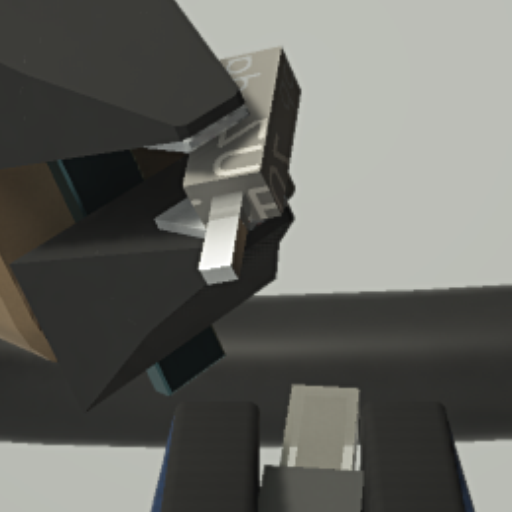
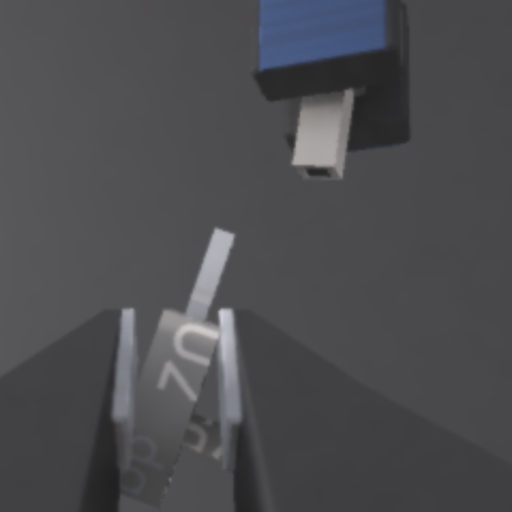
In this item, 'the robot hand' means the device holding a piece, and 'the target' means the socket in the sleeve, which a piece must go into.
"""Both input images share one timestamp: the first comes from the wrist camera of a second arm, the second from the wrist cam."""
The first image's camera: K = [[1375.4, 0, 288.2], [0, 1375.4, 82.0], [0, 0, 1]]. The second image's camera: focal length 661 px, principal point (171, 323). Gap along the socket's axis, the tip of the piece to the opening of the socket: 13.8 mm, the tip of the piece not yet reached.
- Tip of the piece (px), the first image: (218, 274)
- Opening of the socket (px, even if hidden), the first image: (325, 407)
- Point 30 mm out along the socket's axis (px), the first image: (343, 265)
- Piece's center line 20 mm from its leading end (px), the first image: (238, 169)
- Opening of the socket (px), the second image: (317, 172)
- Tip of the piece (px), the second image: (225, 233)
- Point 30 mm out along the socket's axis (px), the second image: (291, 352)
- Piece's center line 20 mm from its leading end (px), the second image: (181, 359)
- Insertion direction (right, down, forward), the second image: [0.15, -0.99, 0.02]
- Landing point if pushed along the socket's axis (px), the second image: (238, 141)
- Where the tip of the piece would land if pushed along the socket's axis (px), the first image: (201, 342)

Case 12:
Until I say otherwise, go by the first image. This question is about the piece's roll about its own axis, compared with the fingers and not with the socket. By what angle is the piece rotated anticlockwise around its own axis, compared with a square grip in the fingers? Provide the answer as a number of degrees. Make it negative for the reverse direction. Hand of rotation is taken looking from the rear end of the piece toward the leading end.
+6

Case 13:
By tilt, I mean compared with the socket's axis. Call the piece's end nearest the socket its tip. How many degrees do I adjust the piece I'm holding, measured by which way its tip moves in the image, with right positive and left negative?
-2°

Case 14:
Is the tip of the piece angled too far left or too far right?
Too far right

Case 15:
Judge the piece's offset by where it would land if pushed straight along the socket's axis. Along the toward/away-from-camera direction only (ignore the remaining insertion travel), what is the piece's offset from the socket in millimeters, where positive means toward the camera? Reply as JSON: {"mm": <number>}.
{"mm": 6}

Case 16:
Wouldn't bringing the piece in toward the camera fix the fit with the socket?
No

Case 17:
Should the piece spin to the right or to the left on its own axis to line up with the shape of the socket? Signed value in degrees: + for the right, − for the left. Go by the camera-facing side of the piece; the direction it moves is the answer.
+18

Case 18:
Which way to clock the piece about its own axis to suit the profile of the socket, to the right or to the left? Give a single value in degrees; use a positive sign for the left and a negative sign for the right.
-18

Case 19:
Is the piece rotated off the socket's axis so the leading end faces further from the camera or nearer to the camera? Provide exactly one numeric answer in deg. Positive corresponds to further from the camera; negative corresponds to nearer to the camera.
+11

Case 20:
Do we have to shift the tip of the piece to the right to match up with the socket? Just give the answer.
Yes

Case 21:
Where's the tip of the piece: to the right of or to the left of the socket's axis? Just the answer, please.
Left
